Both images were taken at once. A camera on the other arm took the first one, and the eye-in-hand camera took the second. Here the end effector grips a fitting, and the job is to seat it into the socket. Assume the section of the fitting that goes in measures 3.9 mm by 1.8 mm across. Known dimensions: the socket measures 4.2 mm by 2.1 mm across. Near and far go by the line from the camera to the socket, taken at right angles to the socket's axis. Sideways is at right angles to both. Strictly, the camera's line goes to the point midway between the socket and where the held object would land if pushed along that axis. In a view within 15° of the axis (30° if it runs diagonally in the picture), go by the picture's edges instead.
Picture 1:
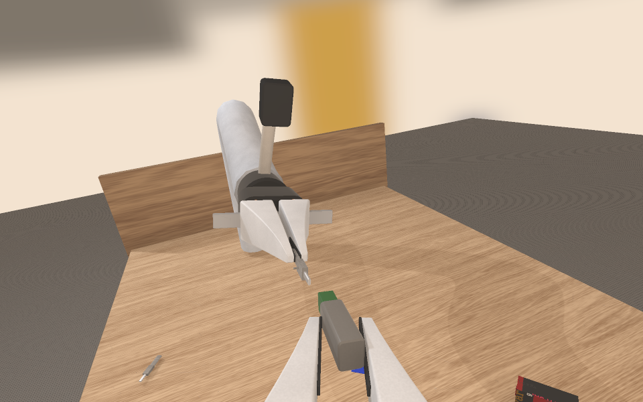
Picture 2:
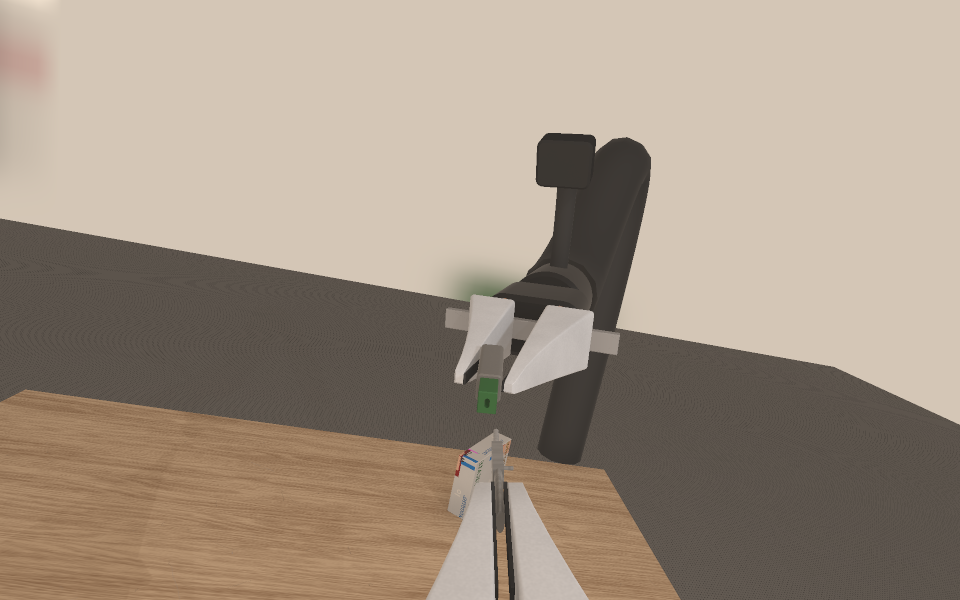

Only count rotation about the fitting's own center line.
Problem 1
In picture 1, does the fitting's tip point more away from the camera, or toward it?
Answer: toward

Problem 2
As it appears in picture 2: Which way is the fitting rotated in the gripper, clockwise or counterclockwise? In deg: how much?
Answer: 0°
